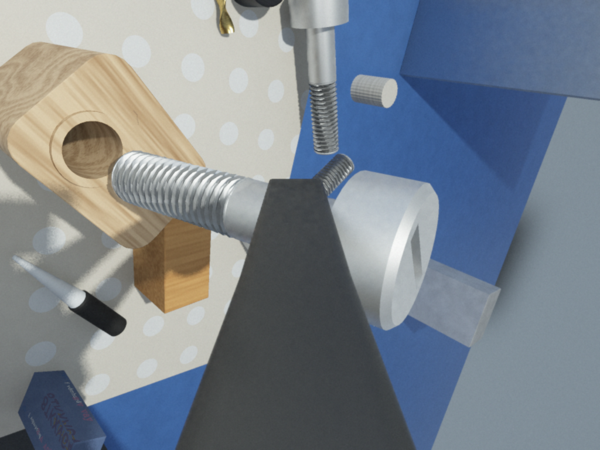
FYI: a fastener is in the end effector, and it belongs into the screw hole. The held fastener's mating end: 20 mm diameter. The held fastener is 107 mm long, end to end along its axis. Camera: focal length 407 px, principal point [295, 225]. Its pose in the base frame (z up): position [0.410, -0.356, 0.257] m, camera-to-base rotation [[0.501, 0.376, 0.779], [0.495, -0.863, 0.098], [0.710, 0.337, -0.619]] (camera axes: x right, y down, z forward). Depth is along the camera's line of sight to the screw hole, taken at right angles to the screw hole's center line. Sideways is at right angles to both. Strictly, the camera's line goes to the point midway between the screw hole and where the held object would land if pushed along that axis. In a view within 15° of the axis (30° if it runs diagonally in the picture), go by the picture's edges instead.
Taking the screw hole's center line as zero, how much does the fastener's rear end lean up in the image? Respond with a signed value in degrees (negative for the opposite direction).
9

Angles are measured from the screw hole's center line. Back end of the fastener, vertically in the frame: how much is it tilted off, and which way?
9°, up

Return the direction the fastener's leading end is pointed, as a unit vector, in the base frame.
[-0.15, -0.16, -0.98]

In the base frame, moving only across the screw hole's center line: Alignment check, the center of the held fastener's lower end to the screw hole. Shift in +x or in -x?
-x

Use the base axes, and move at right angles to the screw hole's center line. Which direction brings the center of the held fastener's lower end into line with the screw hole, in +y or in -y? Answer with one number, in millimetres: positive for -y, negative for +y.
-1.0

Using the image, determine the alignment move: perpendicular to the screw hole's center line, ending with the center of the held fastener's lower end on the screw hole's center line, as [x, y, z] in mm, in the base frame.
[-15.5, 1.0, 0.0]

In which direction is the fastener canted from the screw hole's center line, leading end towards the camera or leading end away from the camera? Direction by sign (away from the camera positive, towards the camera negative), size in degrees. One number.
-9

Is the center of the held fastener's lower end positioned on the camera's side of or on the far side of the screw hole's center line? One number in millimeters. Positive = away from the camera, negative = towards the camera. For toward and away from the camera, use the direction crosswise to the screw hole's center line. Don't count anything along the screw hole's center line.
15.5

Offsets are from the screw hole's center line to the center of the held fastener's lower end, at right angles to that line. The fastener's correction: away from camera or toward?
Toward the camera.

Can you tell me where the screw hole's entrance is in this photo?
[93, 150]

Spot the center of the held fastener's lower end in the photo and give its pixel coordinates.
[133, 176]

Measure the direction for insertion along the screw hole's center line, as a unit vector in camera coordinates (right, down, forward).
[-0.71, -0.34, 0.62]

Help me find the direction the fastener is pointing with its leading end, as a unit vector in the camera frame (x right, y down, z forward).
[-0.85, -0.25, 0.47]

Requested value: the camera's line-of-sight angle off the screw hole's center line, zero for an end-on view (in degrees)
24

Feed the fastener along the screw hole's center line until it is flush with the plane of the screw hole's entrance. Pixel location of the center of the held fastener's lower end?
[128, 174]

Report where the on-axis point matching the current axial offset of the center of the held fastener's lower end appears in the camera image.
[97, 152]
